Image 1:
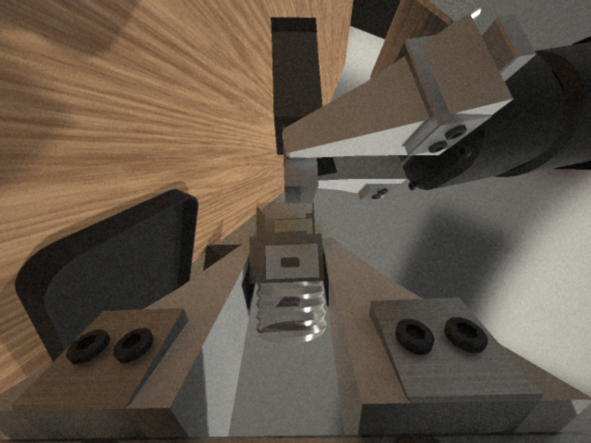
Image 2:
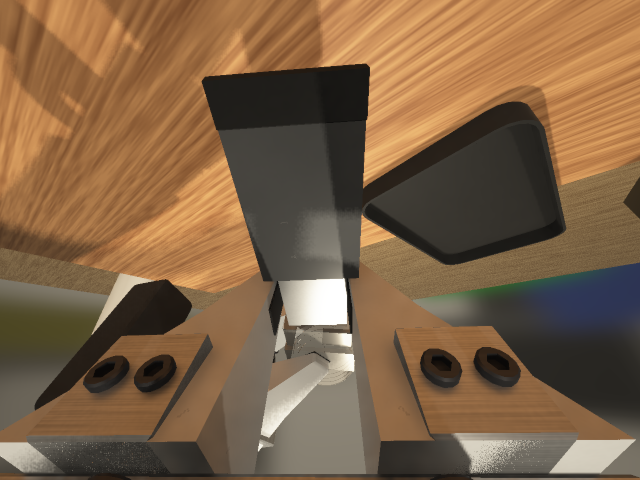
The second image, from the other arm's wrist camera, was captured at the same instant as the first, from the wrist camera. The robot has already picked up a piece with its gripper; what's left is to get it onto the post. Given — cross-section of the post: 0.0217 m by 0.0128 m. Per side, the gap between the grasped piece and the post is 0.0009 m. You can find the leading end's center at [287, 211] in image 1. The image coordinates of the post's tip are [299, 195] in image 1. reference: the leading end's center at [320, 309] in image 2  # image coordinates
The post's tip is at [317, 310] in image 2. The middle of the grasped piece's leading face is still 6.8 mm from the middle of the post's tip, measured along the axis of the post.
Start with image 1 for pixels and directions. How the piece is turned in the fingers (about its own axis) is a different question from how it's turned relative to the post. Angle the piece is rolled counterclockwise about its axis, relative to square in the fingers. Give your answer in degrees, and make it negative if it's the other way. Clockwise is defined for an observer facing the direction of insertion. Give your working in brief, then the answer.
Across its leading end, its midline runs from [263, 213] to [312, 210]
Square in the fingers, that would run from [263, 213] to [312, 210]
So it's rolled about 0°
Answer: 0
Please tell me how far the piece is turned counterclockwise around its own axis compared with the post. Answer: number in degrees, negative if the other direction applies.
5
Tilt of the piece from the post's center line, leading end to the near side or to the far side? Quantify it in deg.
0°
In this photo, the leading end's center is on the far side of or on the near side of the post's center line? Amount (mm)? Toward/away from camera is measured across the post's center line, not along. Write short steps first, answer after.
Image 1: leading end at [287, 211], post at [299, 195]
Image 2: leading end at [320, 309], post at [317, 310]
Let g be the gap along the axis, d the offset away from image 1's camera, and s the offset to the right in image 1
s ≈ -5.3 mm
In image 1 it looks 6.5 mm out along the axis: 0.94 g + 0.33 d + 0.01 s = 6.5
In image 2 it looks 1.0 mm across the axis (right is positive): 0.99 d - 0.16 s = 1.0
Solving: g = 6.9 mm, d = 0.2 mm
Answer: 0.2 mm to the far side
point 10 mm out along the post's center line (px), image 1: [301, 218]
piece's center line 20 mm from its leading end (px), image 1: [289, 260]
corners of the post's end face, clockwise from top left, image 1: [284, 186], [318, 185], [312, 202], [284, 203]
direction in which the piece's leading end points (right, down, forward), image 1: [-0.04, -0.98, 0.21]
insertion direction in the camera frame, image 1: [-0.04, -0.98, 0.21]
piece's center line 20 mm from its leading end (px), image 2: [322, 335]
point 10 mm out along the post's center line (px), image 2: [319, 325]
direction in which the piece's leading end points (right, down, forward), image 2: [-0.07, -0.80, -0.60]
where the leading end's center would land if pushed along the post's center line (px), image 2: [319, 299]
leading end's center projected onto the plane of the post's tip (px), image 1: [287, 196]
